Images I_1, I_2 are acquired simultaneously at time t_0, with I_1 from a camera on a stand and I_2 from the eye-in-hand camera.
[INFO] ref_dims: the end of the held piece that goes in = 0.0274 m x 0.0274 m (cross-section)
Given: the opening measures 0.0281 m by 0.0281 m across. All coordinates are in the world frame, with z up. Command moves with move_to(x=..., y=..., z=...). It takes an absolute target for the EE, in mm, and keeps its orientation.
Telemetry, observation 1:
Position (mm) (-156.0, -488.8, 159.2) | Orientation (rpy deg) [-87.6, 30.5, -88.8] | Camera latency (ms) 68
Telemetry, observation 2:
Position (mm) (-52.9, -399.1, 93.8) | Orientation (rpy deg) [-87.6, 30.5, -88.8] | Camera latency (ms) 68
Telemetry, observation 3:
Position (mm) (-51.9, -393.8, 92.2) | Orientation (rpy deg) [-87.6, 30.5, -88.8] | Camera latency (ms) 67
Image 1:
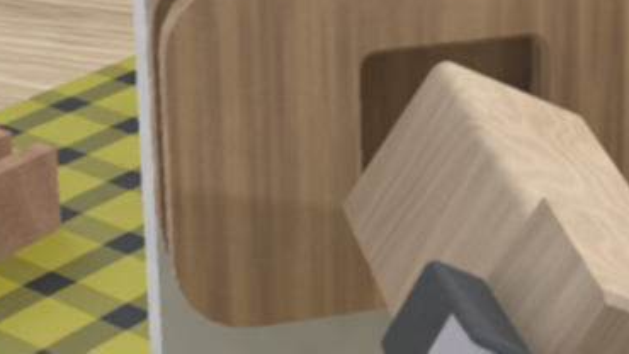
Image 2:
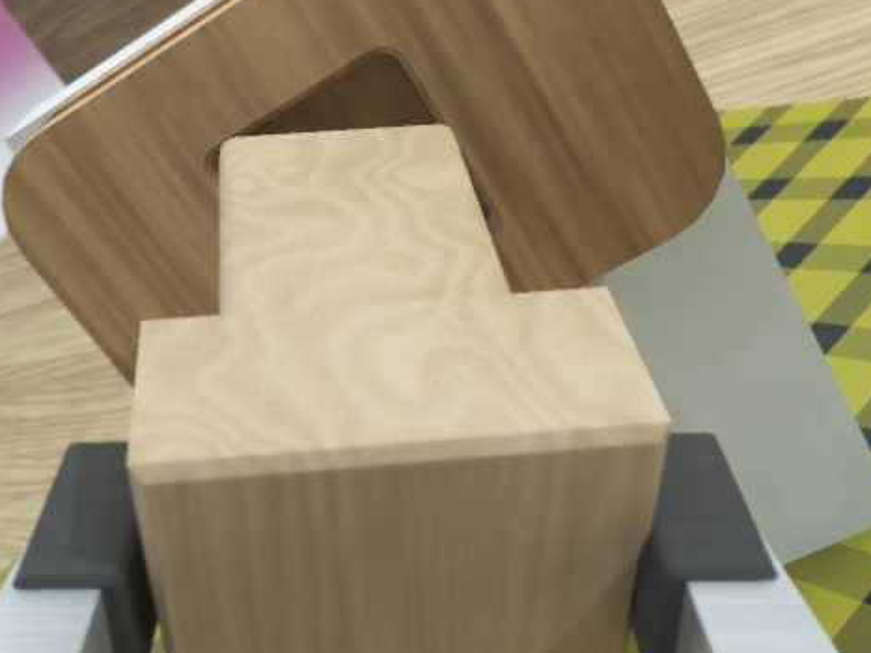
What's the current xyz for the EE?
(-51.9, -393.8, 92.2)

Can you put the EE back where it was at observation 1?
move_to(x=-156.0, y=-488.8, z=159.2)

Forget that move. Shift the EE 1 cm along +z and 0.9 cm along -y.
move_to(x=-51.9, y=-402.8, z=102.2)
